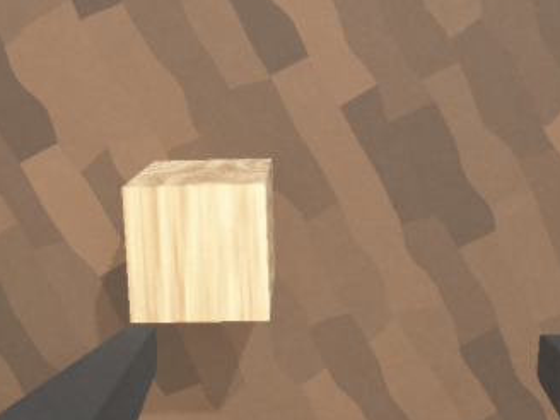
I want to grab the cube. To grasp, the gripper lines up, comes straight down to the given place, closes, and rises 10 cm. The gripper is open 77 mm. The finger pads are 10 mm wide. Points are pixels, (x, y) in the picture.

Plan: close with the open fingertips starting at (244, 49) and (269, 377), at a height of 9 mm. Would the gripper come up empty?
No.
